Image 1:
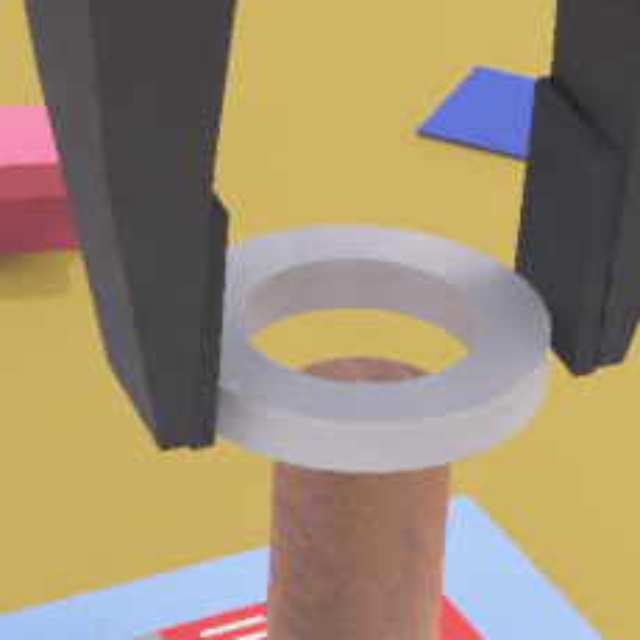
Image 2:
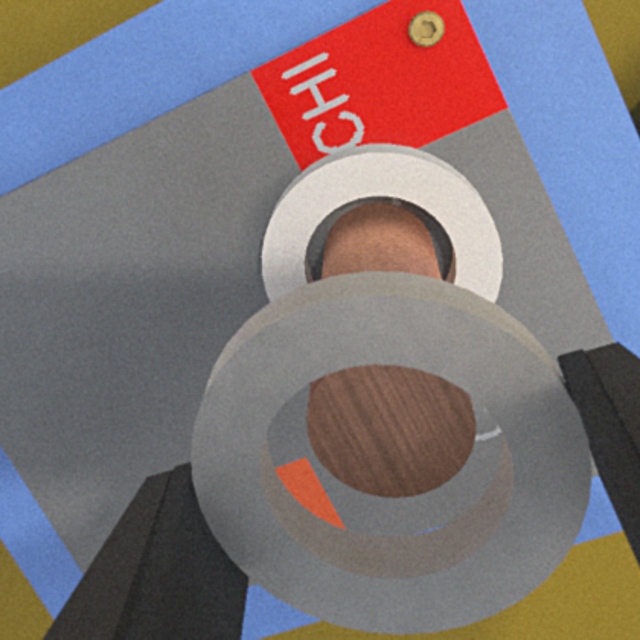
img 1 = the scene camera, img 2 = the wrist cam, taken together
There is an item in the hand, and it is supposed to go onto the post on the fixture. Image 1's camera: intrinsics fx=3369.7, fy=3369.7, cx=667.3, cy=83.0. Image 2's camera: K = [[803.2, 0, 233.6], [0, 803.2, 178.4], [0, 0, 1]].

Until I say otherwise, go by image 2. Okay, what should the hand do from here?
It's lined up and straight, so guide it straight on.
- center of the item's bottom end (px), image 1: x=358, y=369
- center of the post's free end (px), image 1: x=366, y=403
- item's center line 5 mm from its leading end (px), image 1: x=360, y=320
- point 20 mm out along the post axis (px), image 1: x=377, y=205
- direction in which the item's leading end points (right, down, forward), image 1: [-0.09, 0.89, 0.45]
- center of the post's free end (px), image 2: x=390, y=427
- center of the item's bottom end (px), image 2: x=382, y=439
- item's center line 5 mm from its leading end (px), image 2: x=383, y=474
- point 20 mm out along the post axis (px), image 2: x=400, y=589
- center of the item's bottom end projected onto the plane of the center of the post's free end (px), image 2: x=381, y=420
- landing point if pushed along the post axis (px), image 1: x=356, y=399
